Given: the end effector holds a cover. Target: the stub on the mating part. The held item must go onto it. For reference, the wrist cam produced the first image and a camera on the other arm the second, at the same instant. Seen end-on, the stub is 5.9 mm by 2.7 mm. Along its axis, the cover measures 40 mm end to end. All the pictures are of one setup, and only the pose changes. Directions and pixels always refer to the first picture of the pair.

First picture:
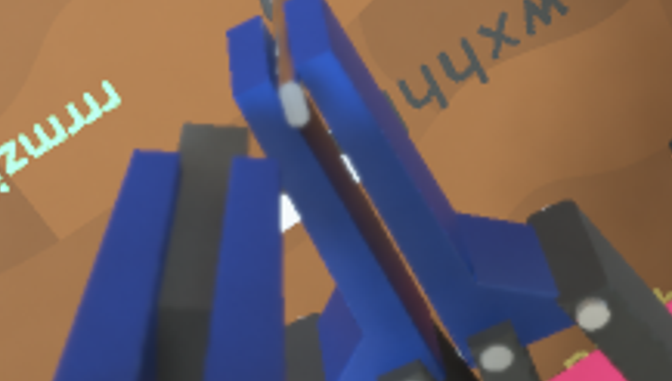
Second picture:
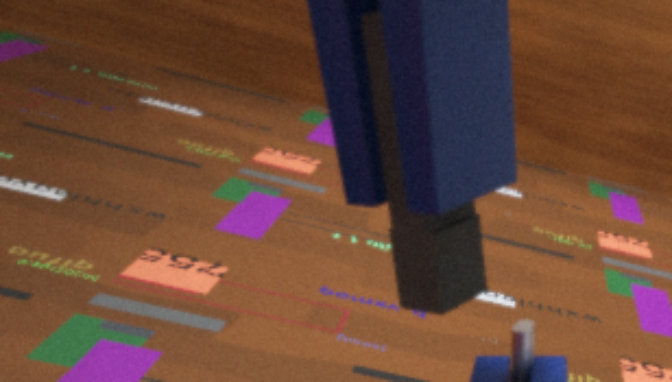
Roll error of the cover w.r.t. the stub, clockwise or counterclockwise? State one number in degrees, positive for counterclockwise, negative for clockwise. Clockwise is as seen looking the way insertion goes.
-20
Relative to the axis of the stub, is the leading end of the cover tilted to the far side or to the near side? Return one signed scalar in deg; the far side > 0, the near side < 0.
-5
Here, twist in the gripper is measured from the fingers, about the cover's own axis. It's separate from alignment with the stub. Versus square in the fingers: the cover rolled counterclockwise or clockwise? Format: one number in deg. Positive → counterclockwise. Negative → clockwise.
0
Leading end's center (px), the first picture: (214, 165)
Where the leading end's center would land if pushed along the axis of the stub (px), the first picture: (214, 152)

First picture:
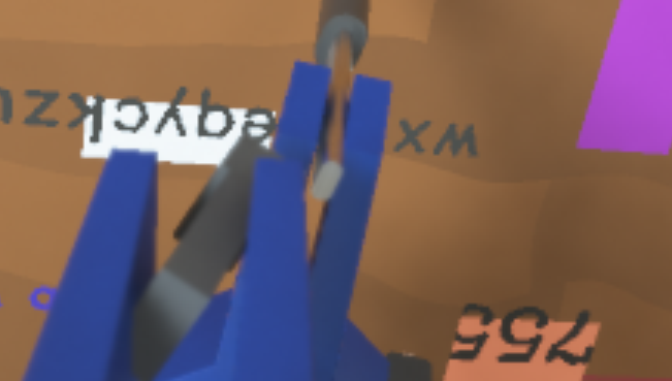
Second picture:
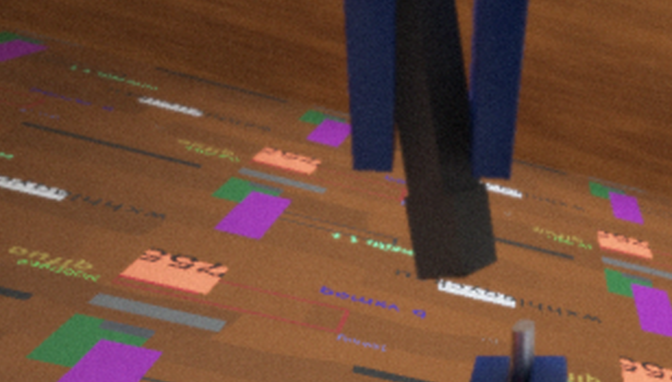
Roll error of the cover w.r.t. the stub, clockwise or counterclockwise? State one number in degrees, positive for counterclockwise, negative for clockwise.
-9
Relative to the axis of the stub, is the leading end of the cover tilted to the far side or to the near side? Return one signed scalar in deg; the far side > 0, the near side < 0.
5
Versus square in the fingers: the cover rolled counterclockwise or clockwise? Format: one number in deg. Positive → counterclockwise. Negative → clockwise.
-29
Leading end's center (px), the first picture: (247, 183)
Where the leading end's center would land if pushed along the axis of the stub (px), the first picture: (253, 155)

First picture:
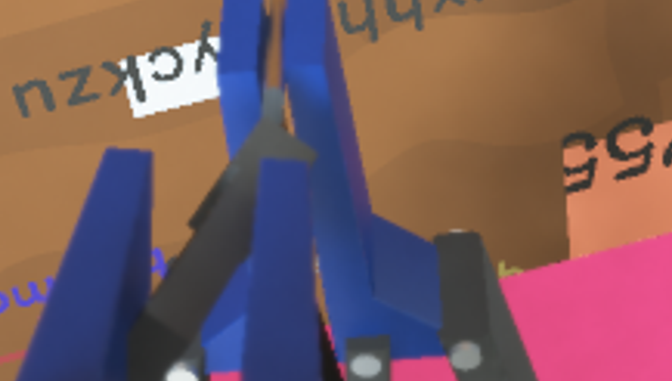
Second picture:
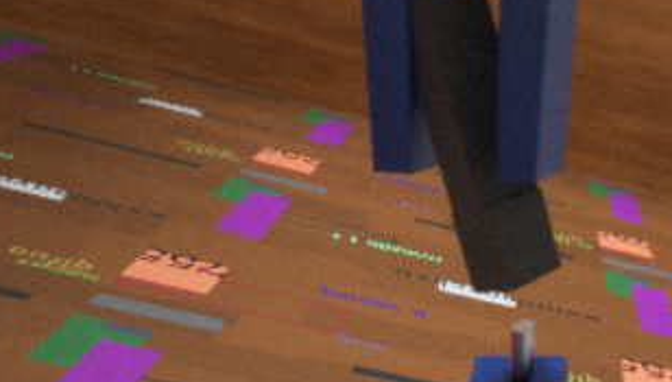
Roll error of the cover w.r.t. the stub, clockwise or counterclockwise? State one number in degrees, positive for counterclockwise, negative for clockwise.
-27
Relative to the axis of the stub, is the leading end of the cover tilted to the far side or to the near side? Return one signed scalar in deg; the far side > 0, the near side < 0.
0
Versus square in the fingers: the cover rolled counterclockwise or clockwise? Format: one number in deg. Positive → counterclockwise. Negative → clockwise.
-27
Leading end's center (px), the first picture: (269, 164)
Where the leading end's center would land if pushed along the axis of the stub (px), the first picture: (271, 130)

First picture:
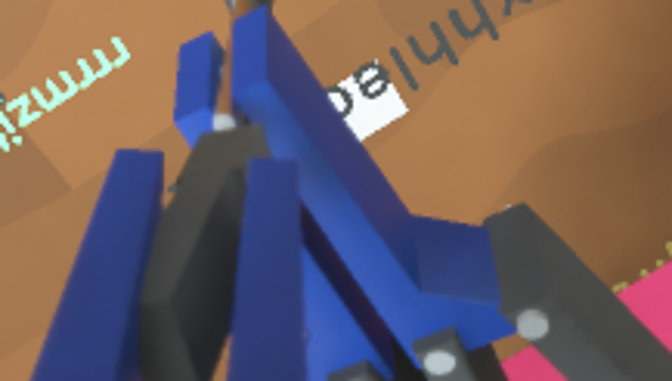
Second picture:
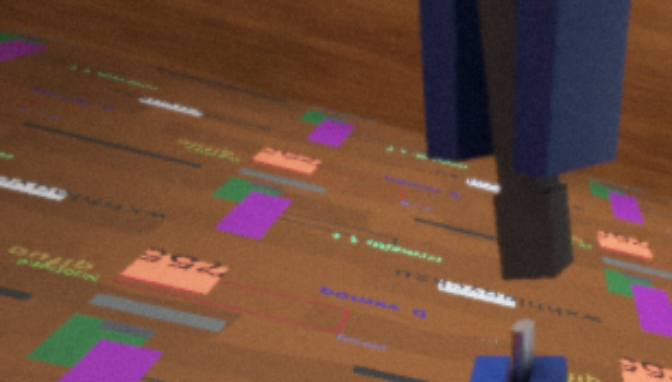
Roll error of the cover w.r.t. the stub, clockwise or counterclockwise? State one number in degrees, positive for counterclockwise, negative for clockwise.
-2
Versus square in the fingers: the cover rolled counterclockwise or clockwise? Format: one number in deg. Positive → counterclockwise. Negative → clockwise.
19
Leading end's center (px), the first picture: (242, 168)
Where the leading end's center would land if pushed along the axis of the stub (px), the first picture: (246, 134)

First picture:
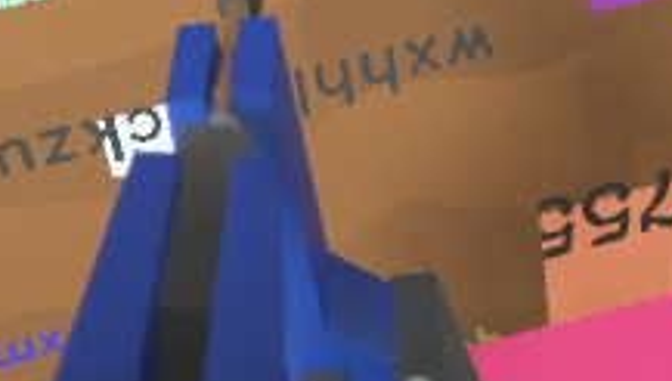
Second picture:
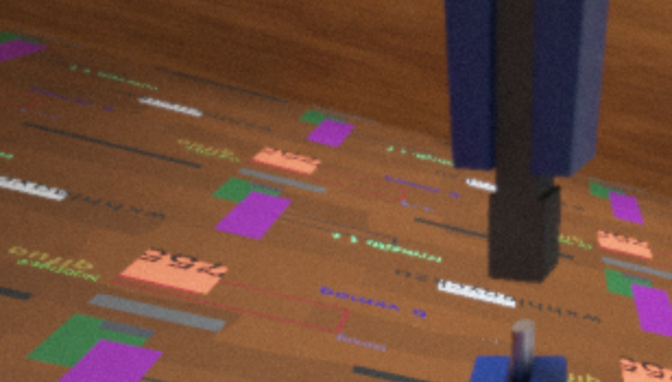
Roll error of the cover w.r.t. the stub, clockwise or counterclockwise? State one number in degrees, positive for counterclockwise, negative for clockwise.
0
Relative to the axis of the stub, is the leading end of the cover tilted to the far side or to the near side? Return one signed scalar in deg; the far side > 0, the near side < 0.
0
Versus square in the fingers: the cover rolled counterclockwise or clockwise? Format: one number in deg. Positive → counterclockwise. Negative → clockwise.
0
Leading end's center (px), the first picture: (214, 165)
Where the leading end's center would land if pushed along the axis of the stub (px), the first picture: (219, 133)
